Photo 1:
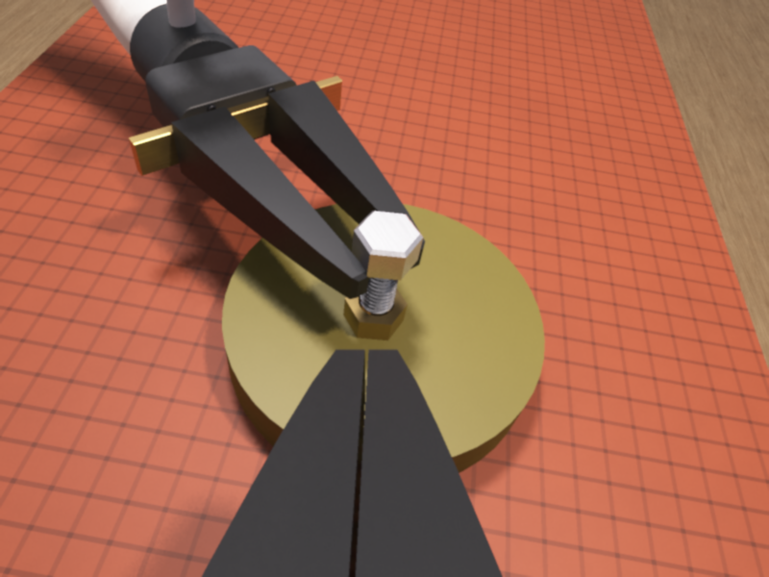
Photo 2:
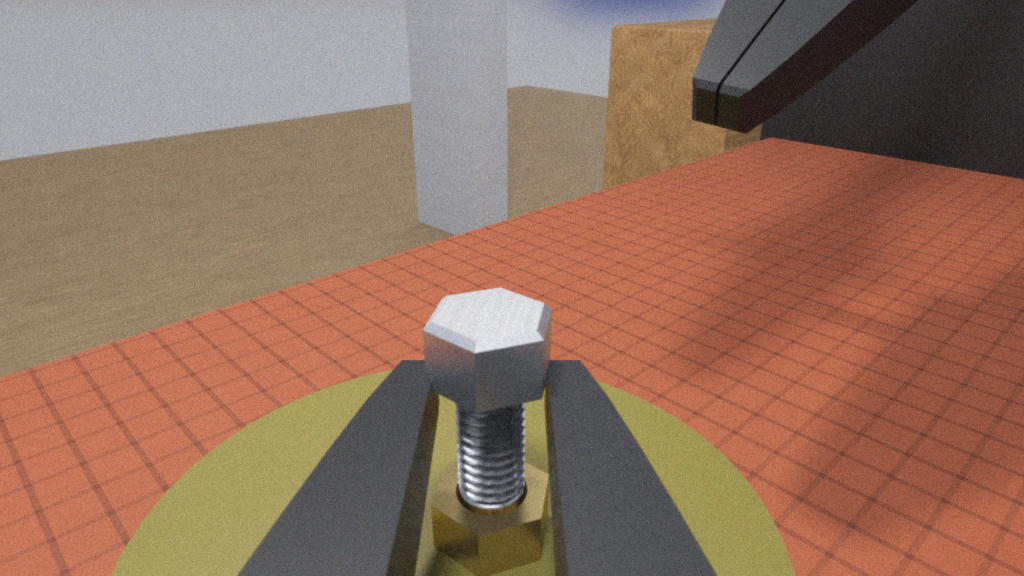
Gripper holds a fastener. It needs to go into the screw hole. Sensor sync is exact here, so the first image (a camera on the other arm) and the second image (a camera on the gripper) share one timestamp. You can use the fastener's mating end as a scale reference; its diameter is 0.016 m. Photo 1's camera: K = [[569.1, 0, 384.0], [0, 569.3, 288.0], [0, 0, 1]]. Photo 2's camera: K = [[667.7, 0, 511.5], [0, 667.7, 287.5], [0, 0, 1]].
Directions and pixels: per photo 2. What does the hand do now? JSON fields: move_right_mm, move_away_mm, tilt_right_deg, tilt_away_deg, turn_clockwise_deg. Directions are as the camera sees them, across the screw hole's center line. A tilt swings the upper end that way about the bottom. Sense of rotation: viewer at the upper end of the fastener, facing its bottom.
{"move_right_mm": 0.0, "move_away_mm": -0.3, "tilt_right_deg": 0, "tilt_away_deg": 0, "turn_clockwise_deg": 0}
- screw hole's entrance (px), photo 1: [376, 301]
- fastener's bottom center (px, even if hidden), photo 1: [376, 301]
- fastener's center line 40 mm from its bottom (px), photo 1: [387, 243]
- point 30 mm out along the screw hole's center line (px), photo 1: [383, 258]
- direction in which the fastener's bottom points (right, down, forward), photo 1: [-0.12, 0.63, 0.77]
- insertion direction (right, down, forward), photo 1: [-0.12, 0.63, 0.77]
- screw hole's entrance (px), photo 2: [491, 489]
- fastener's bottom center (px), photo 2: [491, 487]
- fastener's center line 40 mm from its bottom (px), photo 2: [489, 342]
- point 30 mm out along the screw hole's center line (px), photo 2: [489, 383]
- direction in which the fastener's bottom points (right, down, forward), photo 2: [0.00, 0.91, 0.42]
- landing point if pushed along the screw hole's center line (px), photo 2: [491, 488]
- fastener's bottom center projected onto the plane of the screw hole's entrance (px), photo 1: [376, 301]
